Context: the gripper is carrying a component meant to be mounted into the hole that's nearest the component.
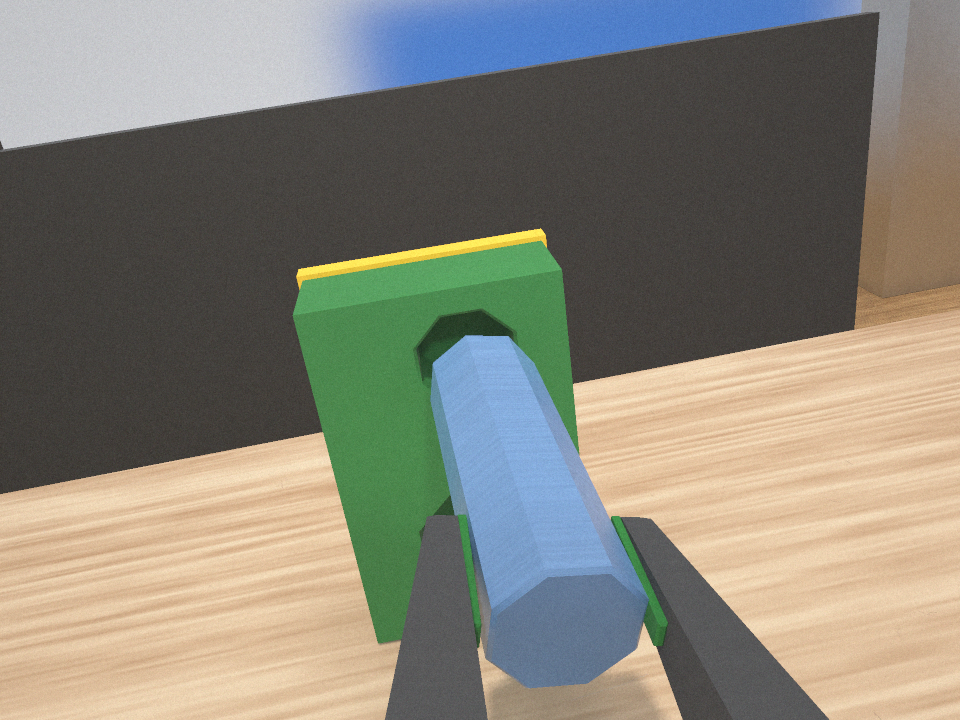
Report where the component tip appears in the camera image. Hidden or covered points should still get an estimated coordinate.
(481, 380)
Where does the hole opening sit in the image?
(468, 360)
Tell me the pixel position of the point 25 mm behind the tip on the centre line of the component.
(498, 427)
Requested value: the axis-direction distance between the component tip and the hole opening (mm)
16
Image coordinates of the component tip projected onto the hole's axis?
(473, 382)
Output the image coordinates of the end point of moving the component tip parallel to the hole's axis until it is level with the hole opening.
(475, 357)
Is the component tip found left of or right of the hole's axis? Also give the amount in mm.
2 mm right
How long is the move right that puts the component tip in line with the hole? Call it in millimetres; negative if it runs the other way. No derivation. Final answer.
-2
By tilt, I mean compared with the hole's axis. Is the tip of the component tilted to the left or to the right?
The tip is tilted to the left.
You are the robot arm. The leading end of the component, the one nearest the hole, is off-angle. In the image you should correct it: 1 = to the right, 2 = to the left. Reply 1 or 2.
1
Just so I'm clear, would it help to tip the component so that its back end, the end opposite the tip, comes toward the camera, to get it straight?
Yes
